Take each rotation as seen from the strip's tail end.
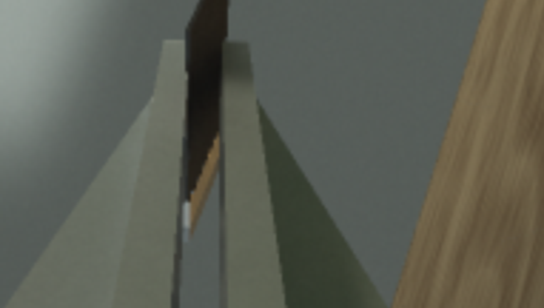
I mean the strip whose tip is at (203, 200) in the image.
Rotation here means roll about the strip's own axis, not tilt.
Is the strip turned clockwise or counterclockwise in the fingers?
clockwise
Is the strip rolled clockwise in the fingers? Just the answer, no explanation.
yes
